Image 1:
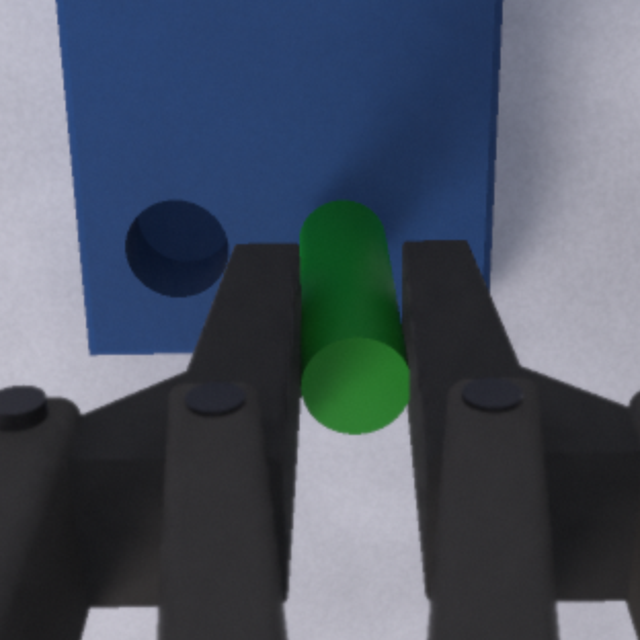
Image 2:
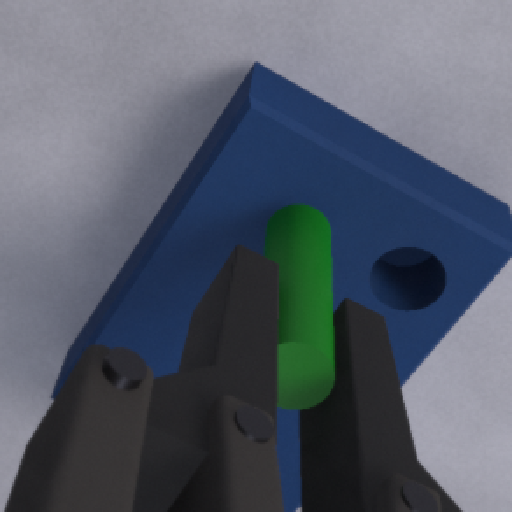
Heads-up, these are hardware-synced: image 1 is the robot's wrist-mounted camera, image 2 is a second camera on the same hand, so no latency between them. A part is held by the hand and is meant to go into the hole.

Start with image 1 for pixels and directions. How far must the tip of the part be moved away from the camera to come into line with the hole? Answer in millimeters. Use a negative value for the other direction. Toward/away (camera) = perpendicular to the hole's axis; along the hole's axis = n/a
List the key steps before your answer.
Image 1: tip at (342, 240), hole at (177, 249)
Image 2: tip at (298, 233), hole at (407, 279)
Let g be the gap along the axis, d the offset away from image 1's camera, and s the offset to the right in image 1
s ≈ 20.1 mm
In image 1 it looks -6.3 mm out along the axis: 0.35 g + 0.92 d - 0.18 s = -6.3
In image 2 it looks -8.5 mm out along the axis: 0.58 g - 0.59 d - 0.57 s = -8.5
Solving: g = 1.5 mm, d = -3.5 mm
Answer: 3.5
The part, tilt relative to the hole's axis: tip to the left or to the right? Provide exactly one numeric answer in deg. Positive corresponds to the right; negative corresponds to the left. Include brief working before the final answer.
Tip at (342, 240)
30 mm back along its center line: (353, 354)
If it were straight, that would be at (352, 339)
The difference has a component of 2.6 px to the right
At about 9.93 px/mm, that's 2.6 / 9.93 = 0.3 mm
Its back end leans asin(0.3 / 30) = 1° that way, so its tip points to the left
Answer: -1
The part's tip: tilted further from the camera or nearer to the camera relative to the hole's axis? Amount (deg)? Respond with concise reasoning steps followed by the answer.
Tip at (342, 240)
30 mm back along its center line: (353, 354)
If it were straight, that would be at (352, 339)
The difference has a component of 15.3 px further from the camera
At about 9.12 px/mm, that's 15.3 / 9.12 = 1.7 mm
Its back end leans asin(1.7 / 30) = 3° that way, so its tip points nearer to the camera
Answer: nearer, 3°
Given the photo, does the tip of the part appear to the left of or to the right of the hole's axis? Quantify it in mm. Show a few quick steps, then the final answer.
Tip at (342, 240), hole at (177, 249)
Gap along the axis ≈ 1.5 mm
Pushed straight in, it lands at (342, 236)
Its miss has a component of 163.3 px to the right
Scale that way ≈ 8.11 px/mm
Offset = 163.3 / 8.11 = 20.1 mm
Answer: right, 20.1 mm
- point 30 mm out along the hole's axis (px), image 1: (150, 348)
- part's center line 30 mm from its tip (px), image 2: (294, 345)
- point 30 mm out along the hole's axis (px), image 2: (418, 405)
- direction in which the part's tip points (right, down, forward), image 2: [0.04, -0.37, 0.93]
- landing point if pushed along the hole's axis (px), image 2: (298, 227)
